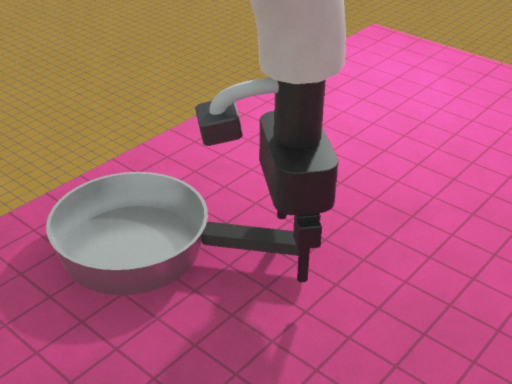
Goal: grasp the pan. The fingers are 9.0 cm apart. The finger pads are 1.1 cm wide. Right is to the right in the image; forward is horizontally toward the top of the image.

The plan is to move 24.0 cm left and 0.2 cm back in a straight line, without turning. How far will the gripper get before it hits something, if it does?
About 7.6 cm
